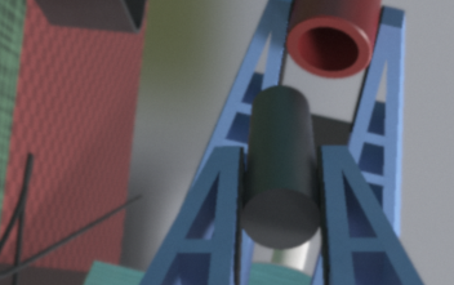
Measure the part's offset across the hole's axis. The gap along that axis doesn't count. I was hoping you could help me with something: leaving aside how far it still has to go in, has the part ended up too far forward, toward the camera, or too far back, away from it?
back
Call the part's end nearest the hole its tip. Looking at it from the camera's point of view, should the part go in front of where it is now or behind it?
front
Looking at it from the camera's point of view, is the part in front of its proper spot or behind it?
behind
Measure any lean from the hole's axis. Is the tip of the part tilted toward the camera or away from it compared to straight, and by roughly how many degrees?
Away from the camera, 19°
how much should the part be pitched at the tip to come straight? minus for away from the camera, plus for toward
+19°
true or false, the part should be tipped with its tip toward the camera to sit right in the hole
true
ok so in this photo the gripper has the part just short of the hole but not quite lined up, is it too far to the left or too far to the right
too far to the left
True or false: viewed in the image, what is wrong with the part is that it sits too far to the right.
False
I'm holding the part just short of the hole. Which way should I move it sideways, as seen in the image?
Right.
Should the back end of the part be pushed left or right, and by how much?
Left, 8°
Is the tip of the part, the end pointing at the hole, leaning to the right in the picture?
No
